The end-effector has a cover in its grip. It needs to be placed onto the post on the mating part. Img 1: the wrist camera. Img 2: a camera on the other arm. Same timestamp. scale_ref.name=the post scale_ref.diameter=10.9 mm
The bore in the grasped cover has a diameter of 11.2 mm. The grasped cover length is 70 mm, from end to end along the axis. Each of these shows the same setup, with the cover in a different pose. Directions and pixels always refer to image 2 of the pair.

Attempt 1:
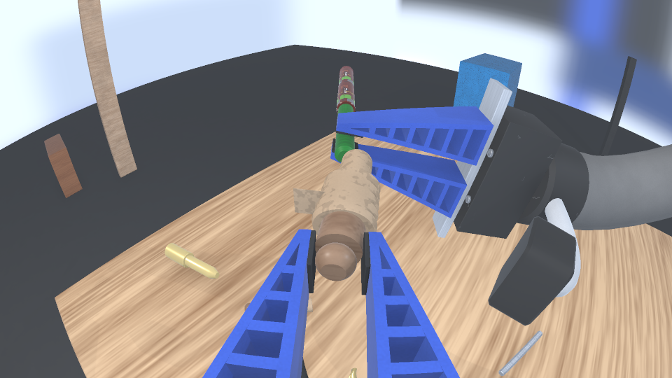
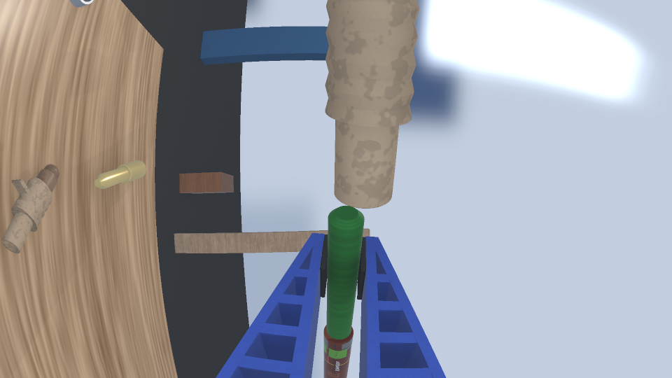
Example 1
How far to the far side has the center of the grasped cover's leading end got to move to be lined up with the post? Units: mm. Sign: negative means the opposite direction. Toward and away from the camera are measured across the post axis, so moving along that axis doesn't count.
5.4
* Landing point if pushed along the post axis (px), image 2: (360, 225)

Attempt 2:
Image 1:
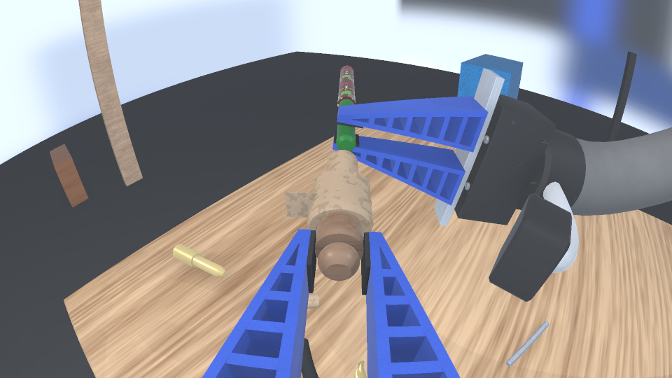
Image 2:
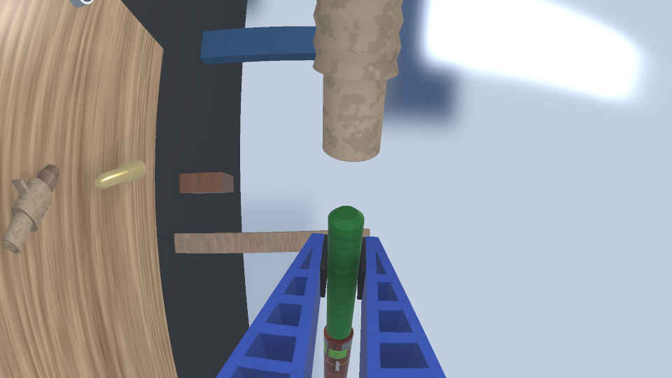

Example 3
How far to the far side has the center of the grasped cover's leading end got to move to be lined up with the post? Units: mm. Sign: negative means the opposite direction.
-1.6
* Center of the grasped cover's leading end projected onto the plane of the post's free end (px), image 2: (347, 209)
